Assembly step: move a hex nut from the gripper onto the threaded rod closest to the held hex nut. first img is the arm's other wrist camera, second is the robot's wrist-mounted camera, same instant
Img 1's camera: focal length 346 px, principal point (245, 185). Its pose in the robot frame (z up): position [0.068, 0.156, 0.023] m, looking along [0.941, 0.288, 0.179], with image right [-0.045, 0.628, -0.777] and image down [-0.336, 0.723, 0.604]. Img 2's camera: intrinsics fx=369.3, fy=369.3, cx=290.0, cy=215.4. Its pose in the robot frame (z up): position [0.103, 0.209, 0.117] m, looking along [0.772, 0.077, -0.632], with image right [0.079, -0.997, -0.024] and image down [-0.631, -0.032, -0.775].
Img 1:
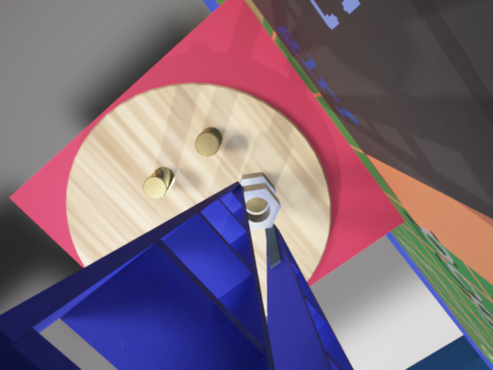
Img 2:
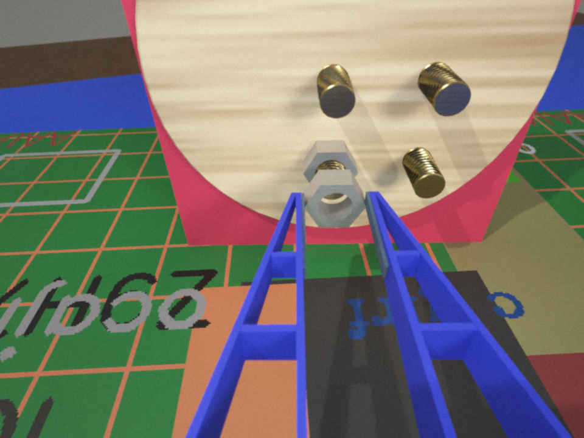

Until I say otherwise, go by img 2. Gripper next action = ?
It's lined up and straight, so push it straight on.
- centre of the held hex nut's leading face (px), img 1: (256, 202)
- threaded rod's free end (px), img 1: (255, 202)
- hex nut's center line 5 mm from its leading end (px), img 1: (256, 207)
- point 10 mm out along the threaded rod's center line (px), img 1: (256, 210)
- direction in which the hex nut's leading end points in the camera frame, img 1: [0.00, -0.28, 0.96]
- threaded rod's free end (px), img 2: (332, 188)
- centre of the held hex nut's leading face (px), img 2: (332, 190)
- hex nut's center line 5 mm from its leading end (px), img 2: (334, 200)
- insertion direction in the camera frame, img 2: [0.01, -0.63, 0.78]
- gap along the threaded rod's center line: 1.1 mm
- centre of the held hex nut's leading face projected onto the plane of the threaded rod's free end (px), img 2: (332, 188)
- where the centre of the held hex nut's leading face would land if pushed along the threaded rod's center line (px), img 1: (256, 201)
